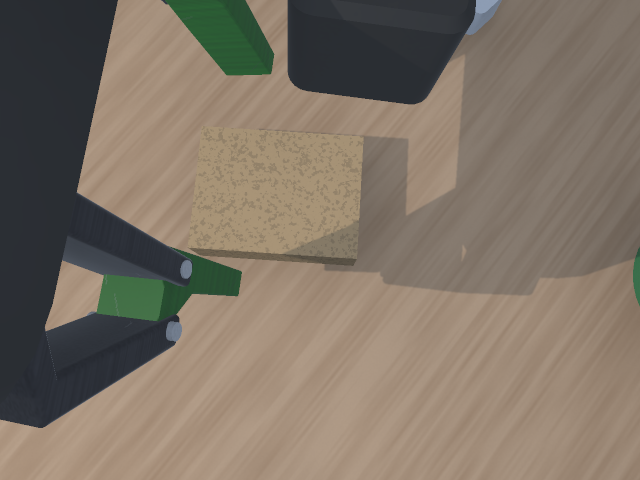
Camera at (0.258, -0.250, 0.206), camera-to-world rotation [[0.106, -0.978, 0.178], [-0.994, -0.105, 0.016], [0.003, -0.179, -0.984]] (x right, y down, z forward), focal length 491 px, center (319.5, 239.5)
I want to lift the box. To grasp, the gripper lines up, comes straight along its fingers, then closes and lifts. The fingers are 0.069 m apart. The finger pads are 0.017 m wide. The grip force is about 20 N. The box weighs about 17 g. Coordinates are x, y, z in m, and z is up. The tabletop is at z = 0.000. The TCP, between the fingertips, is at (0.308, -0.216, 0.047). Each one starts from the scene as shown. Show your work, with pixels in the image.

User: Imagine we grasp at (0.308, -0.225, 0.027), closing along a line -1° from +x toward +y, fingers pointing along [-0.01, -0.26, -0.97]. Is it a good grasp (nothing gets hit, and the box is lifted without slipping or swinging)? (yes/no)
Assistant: Open fingertips: (251, 277) and (279, 103)
Their height above the table: 0.027 m
Way in: clear.
Between the pads: nothing. They close 0.004 m short of it.
Answer: no

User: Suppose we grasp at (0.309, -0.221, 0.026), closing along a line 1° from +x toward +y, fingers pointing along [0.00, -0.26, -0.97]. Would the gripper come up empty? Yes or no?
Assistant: Open fingertips: (244, 275) and (264, 101)
Their height above the table: 0.026 m
Way in: clear.
Between the pads: nothing. They close 0.004 m short of it.
Answer: Yes
